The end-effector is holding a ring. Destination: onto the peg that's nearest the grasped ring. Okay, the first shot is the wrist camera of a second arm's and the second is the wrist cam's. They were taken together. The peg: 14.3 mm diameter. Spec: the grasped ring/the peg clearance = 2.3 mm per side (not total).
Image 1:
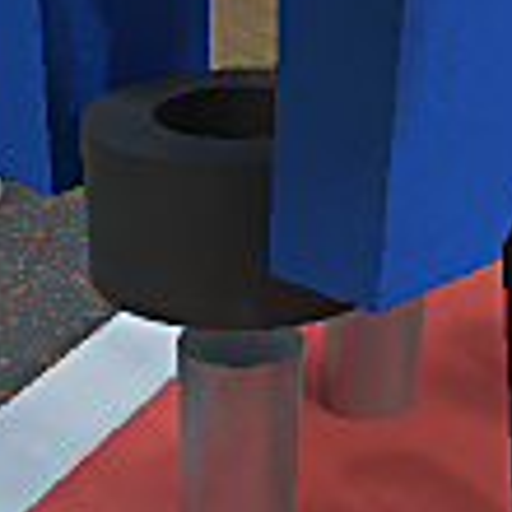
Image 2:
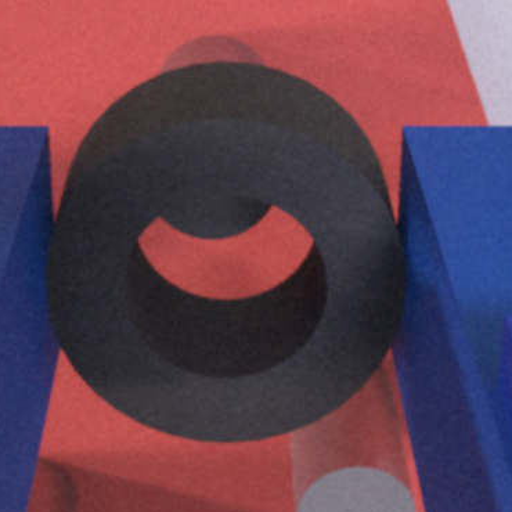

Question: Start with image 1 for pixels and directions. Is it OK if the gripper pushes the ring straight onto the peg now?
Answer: Not yet. Shift the ring 1.9 mm closer to the camera. Then guide it straight on.
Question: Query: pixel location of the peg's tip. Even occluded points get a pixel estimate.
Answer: (240, 339)
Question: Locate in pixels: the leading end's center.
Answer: (240, 269)
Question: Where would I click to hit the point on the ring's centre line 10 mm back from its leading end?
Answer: (242, 175)
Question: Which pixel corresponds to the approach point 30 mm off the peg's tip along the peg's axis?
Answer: (246, 49)
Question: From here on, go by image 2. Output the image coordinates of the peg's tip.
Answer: (212, 178)
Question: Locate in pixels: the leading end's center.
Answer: (225, 217)
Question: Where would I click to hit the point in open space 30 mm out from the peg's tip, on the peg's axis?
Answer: (209, 308)
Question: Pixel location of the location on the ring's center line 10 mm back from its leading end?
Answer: (225, 258)
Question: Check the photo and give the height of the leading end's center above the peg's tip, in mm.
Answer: 7.3
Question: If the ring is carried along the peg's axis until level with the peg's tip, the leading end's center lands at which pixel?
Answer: (225, 189)
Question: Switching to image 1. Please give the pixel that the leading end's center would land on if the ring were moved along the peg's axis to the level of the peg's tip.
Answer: (239, 332)
